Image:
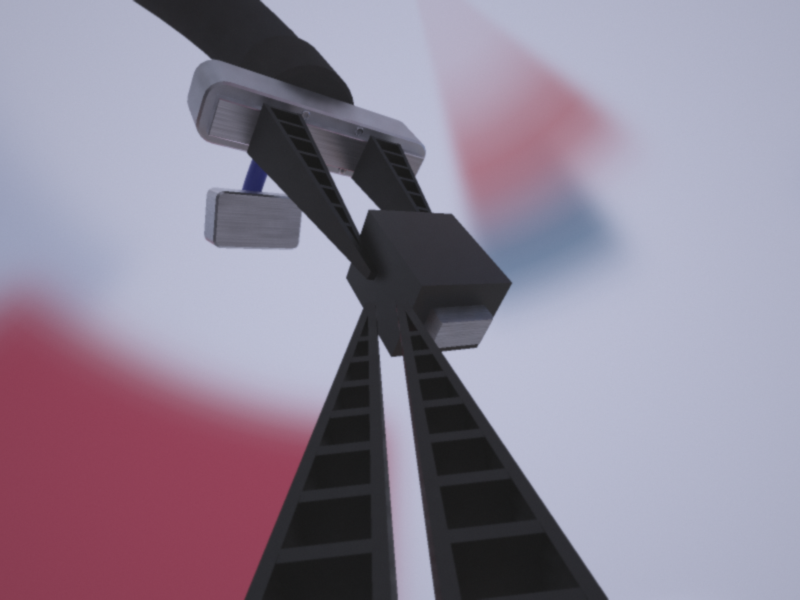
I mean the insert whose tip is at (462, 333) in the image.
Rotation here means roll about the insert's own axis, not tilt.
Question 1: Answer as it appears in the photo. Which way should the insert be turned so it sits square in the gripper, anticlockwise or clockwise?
Clockwise
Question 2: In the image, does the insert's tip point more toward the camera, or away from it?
Toward
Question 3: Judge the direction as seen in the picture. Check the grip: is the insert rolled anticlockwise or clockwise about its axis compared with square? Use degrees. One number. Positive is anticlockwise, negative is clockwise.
8
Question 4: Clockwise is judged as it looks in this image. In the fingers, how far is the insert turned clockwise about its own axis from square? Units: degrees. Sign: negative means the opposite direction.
-8
